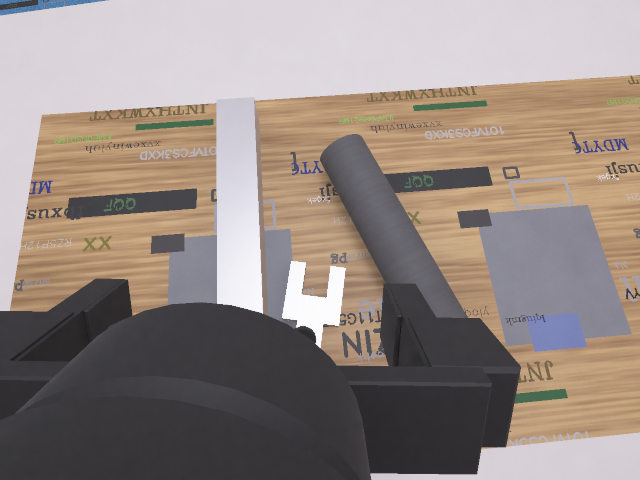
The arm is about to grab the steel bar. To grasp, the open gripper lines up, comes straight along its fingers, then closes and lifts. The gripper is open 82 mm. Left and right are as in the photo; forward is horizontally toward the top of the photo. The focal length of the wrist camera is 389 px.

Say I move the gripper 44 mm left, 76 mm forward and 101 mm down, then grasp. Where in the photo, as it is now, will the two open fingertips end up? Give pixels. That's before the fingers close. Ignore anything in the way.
(150, 211) and (280, 213)

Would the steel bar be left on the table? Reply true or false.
false
